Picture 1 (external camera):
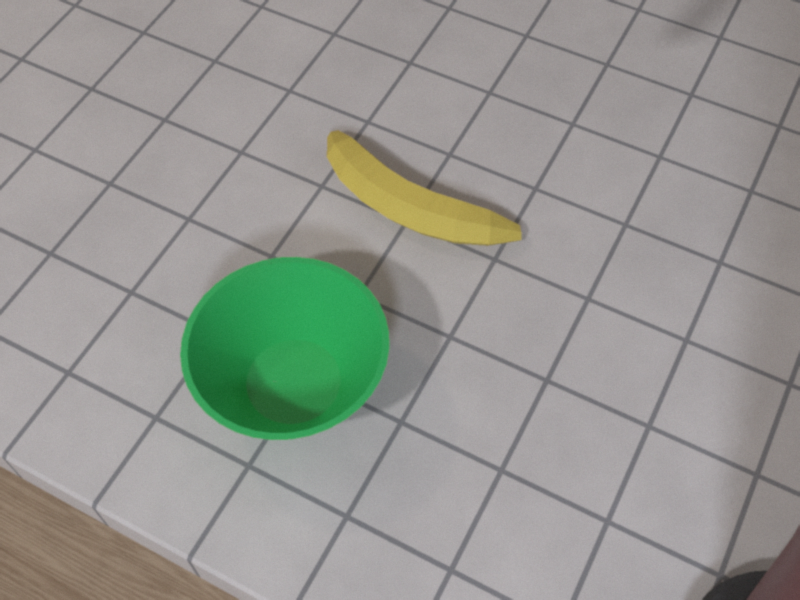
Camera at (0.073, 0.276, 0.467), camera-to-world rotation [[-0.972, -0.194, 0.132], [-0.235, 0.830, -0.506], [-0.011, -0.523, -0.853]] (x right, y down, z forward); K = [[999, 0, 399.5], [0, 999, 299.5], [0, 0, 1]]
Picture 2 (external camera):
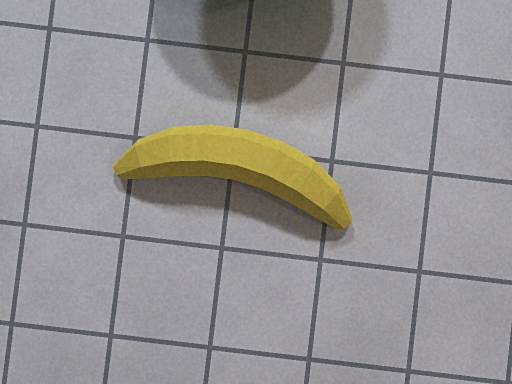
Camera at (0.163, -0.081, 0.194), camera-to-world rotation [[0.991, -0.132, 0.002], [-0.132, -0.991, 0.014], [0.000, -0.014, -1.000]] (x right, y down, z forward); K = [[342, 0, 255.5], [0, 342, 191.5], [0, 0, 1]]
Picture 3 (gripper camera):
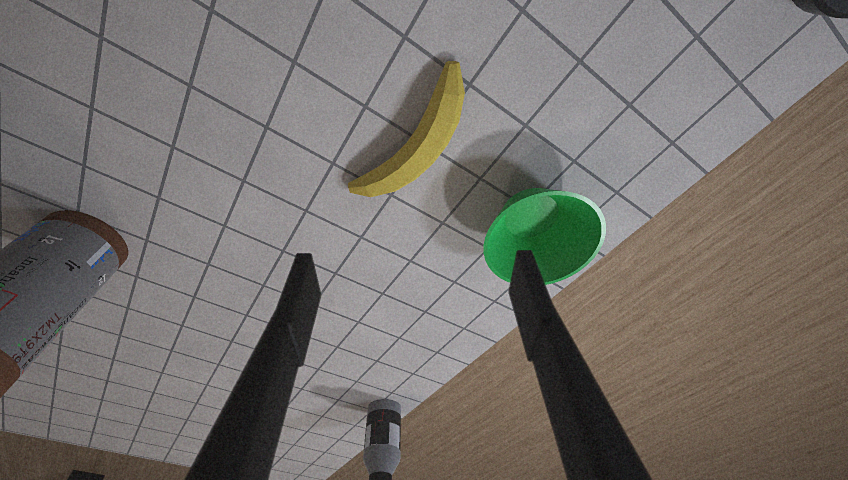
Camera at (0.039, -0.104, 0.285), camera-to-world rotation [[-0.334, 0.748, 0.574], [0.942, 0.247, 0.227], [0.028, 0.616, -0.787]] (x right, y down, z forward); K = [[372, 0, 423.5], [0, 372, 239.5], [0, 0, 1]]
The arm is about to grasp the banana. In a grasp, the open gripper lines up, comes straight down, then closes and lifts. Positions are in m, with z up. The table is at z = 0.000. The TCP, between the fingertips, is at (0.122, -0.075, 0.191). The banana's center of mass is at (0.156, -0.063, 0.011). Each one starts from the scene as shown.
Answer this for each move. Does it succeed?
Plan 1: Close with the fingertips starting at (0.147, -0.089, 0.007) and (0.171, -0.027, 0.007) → Yes
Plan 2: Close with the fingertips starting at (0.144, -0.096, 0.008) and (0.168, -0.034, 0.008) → Yes
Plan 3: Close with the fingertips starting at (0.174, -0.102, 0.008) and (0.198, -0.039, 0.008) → Yes
